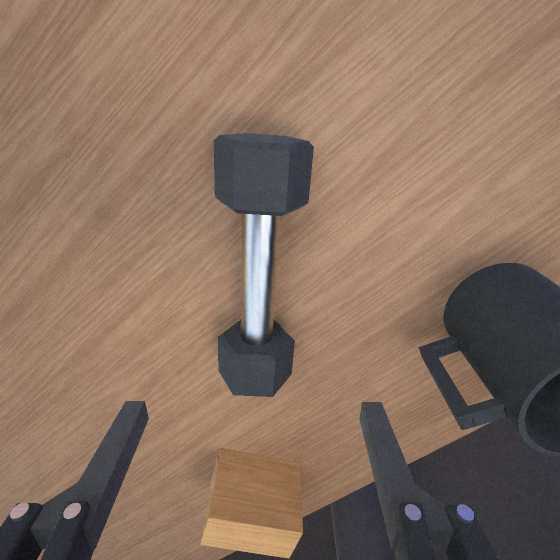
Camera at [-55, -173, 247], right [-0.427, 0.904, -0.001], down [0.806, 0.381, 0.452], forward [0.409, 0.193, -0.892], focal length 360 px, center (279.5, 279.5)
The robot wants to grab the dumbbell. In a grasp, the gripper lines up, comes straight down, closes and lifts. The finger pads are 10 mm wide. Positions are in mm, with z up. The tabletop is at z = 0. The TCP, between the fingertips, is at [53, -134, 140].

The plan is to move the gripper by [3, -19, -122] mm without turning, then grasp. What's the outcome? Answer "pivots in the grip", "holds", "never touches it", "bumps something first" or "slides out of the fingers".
holds
